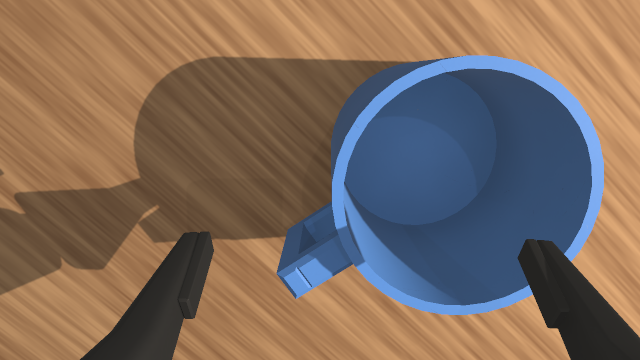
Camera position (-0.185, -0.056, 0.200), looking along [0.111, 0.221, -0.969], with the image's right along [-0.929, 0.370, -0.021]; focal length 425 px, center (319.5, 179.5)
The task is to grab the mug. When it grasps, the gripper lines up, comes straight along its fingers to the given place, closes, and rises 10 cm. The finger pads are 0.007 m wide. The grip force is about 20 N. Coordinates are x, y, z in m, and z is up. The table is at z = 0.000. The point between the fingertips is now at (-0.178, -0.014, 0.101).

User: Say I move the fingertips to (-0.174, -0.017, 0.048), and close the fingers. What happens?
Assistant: It's held firmly, and lifts cleanly.

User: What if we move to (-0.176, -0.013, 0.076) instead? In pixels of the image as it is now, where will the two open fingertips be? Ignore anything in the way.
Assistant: (229, 215) and (479, 220)

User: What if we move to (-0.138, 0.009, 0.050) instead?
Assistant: (177, 277) and (376, 282)

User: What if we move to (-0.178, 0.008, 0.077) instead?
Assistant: (261, 271) and (506, 277)

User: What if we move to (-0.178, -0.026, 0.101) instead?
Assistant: (191, 197) and (507, 204)
